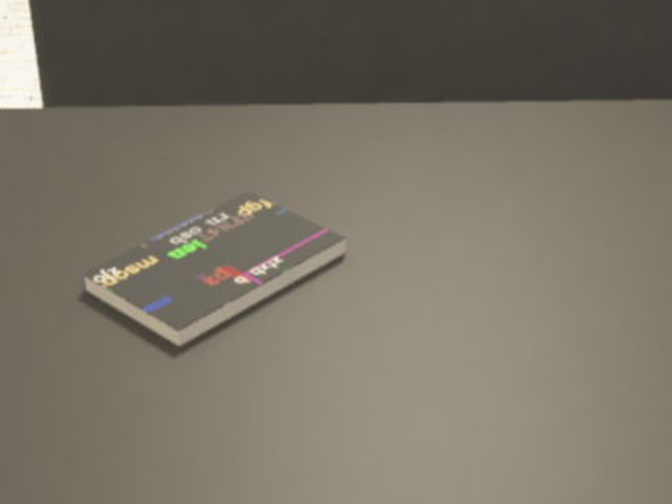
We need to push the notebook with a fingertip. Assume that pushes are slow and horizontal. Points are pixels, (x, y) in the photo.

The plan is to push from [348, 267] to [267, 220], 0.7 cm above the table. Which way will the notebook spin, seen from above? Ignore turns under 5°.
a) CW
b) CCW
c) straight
b
